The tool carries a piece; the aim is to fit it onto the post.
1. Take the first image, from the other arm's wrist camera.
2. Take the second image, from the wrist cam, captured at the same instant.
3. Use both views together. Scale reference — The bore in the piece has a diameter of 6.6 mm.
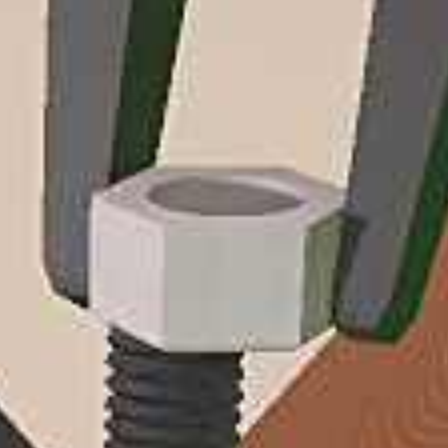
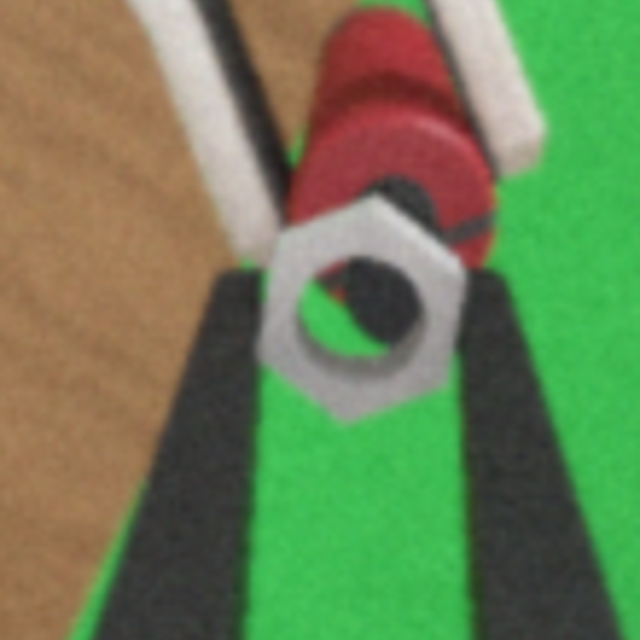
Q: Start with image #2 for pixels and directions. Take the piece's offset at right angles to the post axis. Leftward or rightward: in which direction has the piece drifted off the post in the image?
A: Leftward
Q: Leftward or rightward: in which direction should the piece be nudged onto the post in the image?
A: Rightward
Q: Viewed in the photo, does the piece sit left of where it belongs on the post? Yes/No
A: Yes
